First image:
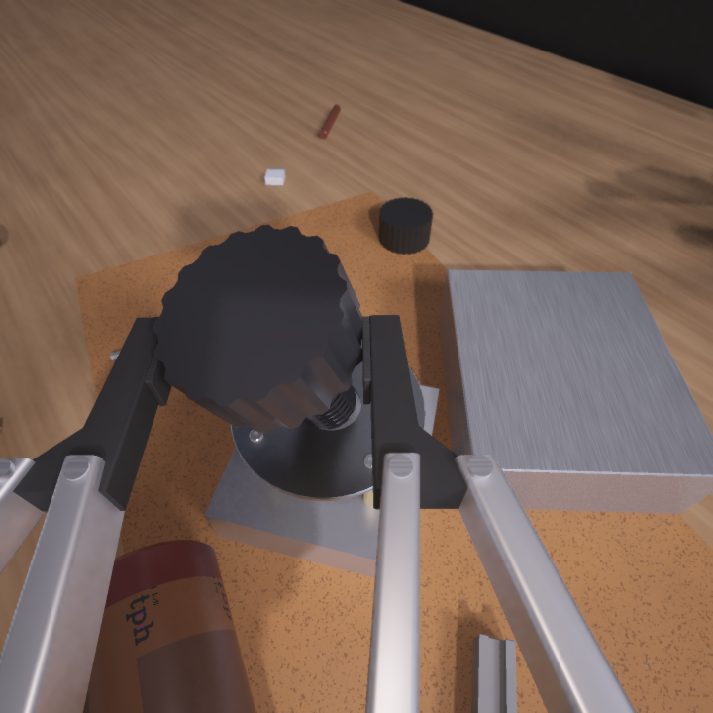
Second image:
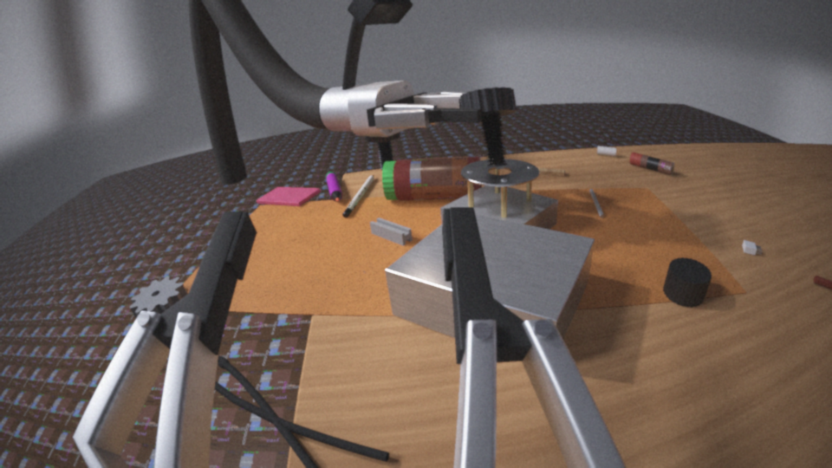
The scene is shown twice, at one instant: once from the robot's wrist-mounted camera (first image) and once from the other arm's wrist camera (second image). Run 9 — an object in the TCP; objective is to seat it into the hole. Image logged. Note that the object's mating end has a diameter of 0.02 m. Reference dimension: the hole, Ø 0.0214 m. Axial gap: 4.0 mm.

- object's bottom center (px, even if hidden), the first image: [330, 403]
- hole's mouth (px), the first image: [331, 404]
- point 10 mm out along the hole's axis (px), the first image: [330, 388]
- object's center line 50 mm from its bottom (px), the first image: [273, 338]
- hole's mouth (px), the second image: [499, 170]
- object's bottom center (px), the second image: [497, 166]
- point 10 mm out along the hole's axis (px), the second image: [499, 159]
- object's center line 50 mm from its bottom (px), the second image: [489, 110]
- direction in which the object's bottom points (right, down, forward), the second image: [0.14, 0.98, 0.17]
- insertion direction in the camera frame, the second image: [0.10, 0.88, 0.47]
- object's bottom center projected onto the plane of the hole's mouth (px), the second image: [497, 170]
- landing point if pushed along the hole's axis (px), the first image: [331, 409]
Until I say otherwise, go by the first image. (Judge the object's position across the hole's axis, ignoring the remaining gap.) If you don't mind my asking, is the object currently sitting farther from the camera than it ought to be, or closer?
closer
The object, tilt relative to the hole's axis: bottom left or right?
right
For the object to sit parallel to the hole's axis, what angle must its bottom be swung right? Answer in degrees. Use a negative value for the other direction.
-15
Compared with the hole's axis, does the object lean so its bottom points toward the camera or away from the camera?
away
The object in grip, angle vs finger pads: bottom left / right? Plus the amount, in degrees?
right, 14 degrees
